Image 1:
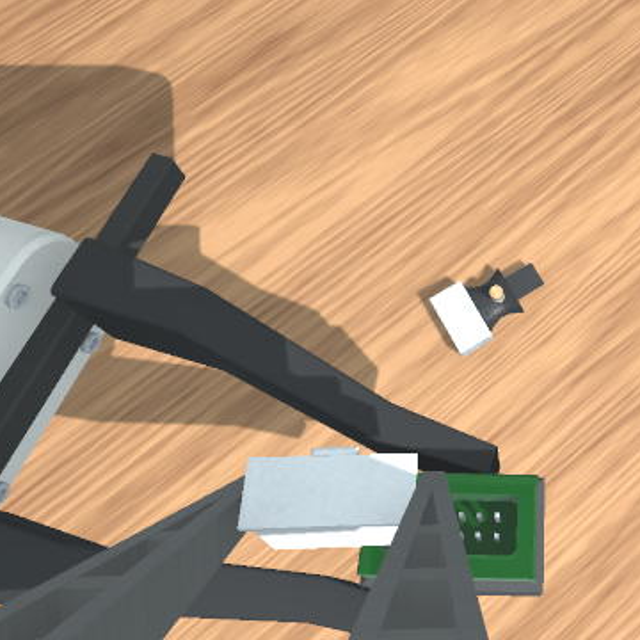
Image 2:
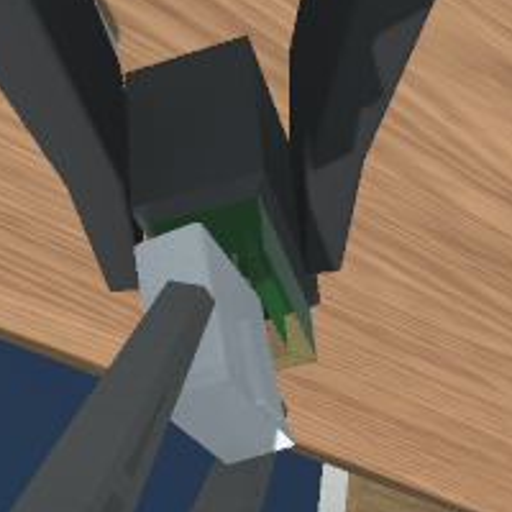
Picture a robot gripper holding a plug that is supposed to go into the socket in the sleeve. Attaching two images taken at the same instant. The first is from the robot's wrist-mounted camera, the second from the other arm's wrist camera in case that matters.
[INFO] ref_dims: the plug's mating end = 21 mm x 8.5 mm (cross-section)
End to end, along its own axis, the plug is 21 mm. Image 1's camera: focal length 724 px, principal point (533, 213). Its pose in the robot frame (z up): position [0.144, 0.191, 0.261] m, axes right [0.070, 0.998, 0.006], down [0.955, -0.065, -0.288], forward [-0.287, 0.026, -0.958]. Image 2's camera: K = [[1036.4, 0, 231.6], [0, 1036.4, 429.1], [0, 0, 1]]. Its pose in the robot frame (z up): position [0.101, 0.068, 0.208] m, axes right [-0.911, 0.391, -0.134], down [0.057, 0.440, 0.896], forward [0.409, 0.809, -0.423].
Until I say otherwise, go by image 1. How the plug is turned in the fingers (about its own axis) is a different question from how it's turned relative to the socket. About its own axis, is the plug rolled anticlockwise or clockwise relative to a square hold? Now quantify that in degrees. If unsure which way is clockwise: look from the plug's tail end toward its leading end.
anticlockwise, 1.8 deg
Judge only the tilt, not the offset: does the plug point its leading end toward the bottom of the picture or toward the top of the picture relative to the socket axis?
down
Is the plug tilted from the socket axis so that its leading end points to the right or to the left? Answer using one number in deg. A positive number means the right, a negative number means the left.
-6.7
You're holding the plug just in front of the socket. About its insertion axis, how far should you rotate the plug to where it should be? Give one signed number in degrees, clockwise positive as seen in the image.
+4.2°
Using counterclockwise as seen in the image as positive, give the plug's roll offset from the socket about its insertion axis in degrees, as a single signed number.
4.2
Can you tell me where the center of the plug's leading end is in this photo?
(344, 517)
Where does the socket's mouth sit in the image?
(450, 522)
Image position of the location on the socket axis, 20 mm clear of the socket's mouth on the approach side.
(437, 505)
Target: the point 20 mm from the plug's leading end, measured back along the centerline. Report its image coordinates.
(331, 490)
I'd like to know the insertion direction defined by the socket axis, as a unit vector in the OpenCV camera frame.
[-0.02, 0.49, 0.87]
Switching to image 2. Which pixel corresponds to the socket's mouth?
(238, 324)
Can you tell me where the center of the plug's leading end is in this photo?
(200, 273)
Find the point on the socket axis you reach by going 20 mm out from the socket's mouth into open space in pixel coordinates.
(250, 454)
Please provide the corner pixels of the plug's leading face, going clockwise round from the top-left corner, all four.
(131, 244), (199, 219), (261, 299), (201, 319)
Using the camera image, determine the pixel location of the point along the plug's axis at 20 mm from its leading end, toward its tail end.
(227, 421)
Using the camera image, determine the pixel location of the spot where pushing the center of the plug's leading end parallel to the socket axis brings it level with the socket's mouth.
(199, 254)
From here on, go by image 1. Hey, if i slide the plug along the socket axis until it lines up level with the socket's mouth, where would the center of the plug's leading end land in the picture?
(347, 520)
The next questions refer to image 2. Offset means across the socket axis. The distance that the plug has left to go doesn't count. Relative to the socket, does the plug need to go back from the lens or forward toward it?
Back from the lens, 16 mm.
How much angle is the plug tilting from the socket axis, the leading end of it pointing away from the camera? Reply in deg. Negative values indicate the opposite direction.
-5.5
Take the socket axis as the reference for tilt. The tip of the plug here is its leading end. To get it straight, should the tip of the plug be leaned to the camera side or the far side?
Lean it 5.5° to the far side.
